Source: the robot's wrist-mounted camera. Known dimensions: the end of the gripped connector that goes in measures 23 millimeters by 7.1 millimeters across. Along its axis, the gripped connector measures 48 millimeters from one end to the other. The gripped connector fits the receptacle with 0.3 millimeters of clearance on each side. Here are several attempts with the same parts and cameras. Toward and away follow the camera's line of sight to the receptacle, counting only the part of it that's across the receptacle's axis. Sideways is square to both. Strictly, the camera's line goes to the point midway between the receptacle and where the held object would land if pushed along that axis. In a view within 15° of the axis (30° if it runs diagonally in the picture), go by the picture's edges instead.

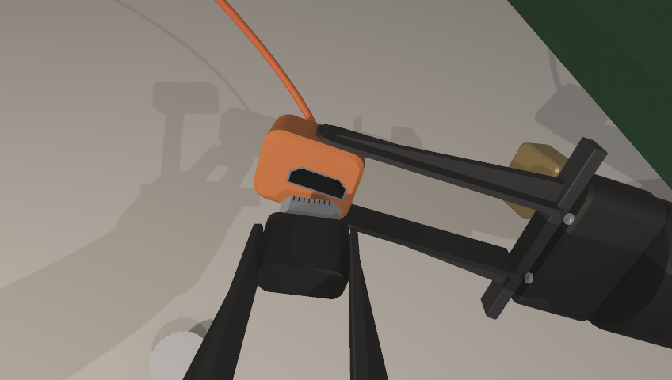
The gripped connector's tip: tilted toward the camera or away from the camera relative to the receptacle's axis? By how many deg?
3 degrees away
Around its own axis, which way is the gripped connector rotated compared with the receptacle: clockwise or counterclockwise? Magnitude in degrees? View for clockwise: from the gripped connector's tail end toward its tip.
10 degrees counterclockwise

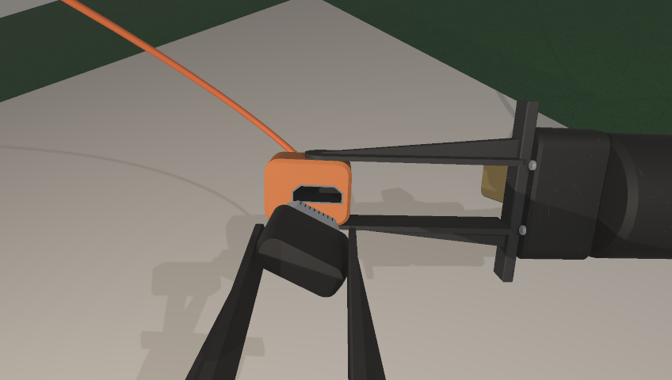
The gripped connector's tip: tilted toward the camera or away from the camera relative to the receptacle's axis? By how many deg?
1 degree toward
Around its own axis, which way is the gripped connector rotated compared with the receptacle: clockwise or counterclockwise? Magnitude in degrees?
25 degrees clockwise

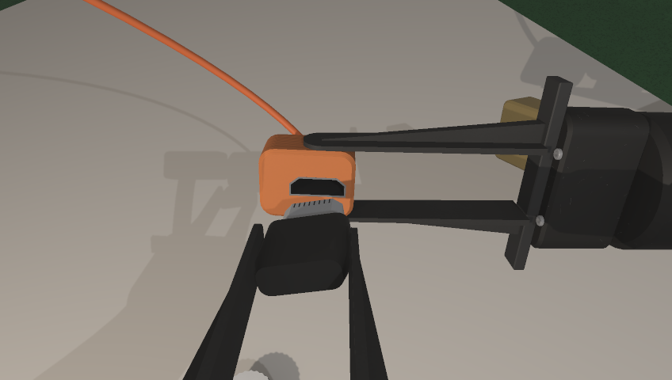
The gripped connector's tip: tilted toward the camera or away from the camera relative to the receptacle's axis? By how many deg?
3 degrees away
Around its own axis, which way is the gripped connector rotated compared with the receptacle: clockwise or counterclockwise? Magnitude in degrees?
12 degrees counterclockwise

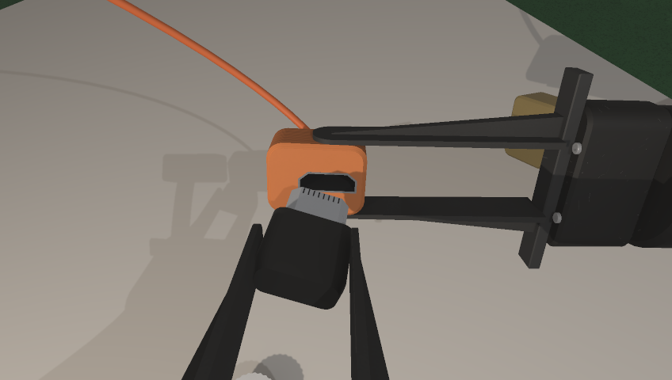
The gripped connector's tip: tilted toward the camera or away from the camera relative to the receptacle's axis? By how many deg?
8 degrees toward
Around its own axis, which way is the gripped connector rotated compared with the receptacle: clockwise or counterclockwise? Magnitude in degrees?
14 degrees clockwise

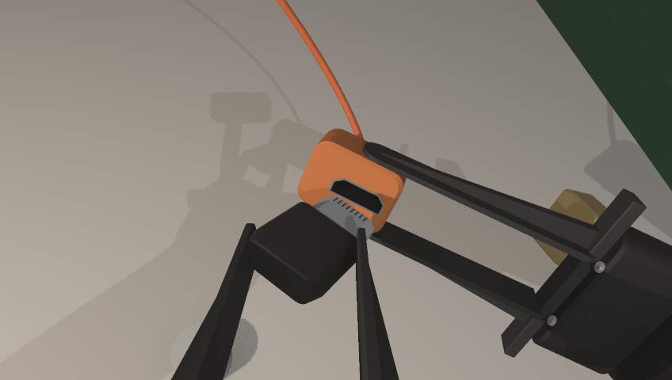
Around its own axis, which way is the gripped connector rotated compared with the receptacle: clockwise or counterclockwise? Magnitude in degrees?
0 degrees

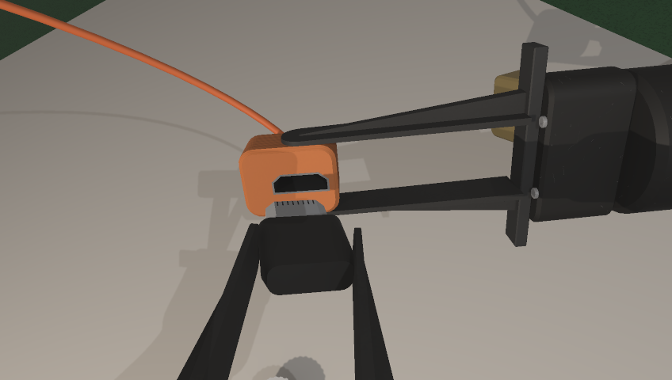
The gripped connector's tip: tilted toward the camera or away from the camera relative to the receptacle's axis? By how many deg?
4 degrees away
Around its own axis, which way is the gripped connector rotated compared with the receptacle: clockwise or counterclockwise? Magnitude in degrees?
7 degrees clockwise

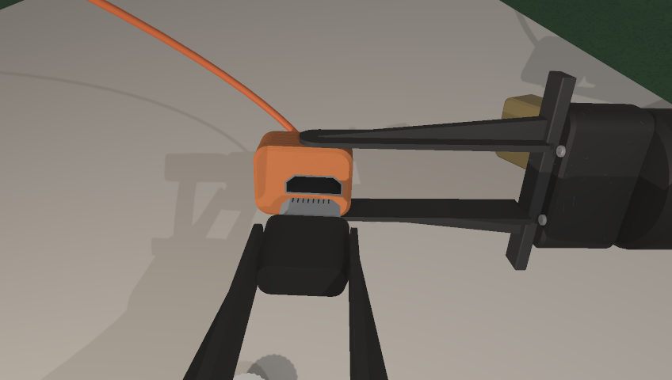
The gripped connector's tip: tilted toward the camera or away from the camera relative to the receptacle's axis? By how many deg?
0 degrees
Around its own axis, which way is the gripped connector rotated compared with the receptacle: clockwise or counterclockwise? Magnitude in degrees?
0 degrees

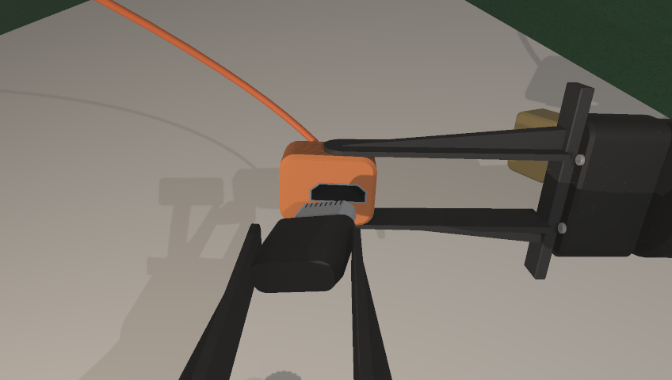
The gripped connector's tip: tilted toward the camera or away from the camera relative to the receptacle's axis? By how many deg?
0 degrees
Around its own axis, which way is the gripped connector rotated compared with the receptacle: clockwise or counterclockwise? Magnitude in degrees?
12 degrees counterclockwise
